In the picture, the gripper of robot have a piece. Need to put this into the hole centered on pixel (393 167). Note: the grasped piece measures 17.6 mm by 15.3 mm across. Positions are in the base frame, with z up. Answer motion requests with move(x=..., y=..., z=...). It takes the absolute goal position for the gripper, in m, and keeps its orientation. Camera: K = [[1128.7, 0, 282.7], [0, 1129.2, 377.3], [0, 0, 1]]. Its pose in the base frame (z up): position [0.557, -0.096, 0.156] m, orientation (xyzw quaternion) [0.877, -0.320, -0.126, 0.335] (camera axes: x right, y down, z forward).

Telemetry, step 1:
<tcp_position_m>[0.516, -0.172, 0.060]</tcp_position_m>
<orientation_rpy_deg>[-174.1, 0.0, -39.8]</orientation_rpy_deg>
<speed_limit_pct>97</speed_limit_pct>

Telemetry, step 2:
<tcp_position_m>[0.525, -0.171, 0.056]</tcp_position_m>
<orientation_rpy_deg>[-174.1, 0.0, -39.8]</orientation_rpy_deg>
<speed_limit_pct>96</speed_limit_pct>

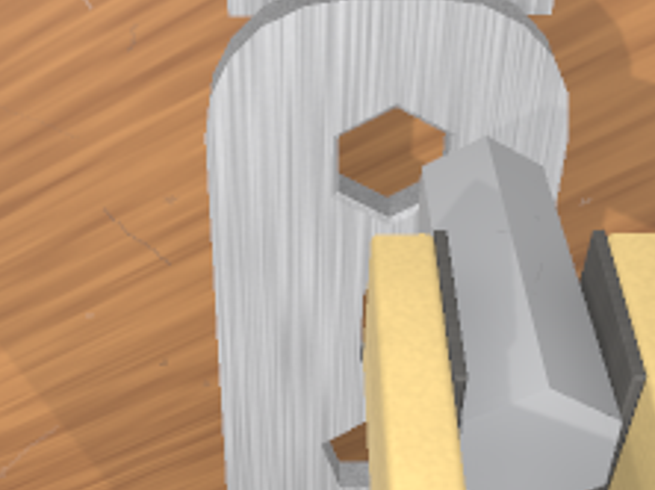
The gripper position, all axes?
[0.525, -0.171, 0.056]
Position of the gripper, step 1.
[0.516, -0.172, 0.060]
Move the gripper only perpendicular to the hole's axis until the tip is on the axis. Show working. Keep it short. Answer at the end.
Now at [0.525, -0.171, 0.056]
Move by [-0.010, 0.003, 0.000]
x: 0.525 - 0.010 = 0.515
y: -0.171 + 0.003 = -0.168
z: 0.056 + 0.000 = 0.056
=> move(x=0.515, y=-0.168, z=0.056)
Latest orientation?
[-174.1, 0.0, -39.8]
